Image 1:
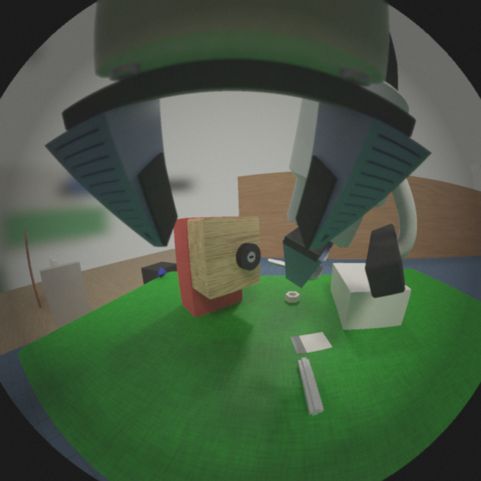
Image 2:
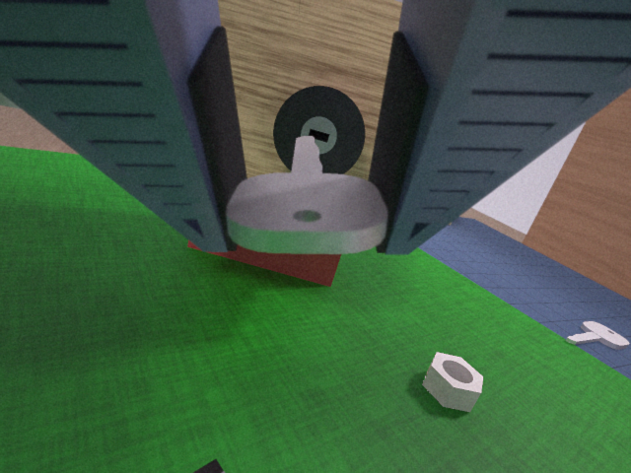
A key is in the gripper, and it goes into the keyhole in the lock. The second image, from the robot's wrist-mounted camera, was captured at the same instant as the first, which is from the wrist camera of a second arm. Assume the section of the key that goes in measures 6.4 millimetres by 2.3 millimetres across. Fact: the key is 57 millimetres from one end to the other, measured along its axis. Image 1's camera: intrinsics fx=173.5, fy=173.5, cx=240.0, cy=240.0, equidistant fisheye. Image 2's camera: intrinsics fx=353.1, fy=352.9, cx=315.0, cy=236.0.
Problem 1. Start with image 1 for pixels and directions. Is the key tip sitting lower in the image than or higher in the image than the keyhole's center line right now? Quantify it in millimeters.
Higher, 0.2 mm
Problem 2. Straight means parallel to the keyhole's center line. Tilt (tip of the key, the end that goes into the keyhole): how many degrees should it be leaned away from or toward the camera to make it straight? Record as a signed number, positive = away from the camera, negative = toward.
9°
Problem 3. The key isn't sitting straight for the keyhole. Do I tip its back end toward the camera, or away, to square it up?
Toward
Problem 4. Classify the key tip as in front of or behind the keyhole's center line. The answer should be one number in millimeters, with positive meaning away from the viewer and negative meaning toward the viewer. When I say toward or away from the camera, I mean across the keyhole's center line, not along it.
-1.3
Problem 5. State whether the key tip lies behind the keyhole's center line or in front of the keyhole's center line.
In front
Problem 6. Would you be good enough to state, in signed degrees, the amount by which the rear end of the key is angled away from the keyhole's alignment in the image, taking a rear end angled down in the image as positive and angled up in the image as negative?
+4°
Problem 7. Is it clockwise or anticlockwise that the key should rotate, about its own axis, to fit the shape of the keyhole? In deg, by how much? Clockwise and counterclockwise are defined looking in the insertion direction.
Clockwise, 14°
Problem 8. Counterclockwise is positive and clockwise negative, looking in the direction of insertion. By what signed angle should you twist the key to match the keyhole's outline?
-14°
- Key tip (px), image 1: (268, 260)
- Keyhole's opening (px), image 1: (251, 257)
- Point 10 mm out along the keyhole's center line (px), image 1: (257, 258)
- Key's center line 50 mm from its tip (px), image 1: (313, 272)
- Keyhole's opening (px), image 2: (318, 135)
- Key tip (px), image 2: (308, 140)
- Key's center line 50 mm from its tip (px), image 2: (307, 219)
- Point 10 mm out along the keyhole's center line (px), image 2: (316, 138)
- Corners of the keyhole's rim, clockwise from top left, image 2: (310, 128), (329, 134), (327, 142), (307, 137)
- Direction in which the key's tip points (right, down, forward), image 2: [-0.01, -0.47, 0.88]
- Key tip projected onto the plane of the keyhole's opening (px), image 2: (315, 132)
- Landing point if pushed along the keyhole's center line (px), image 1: (250, 256)
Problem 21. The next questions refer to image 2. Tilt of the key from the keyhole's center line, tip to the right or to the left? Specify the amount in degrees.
Left, 5°
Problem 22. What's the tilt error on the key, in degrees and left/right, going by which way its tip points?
5° left
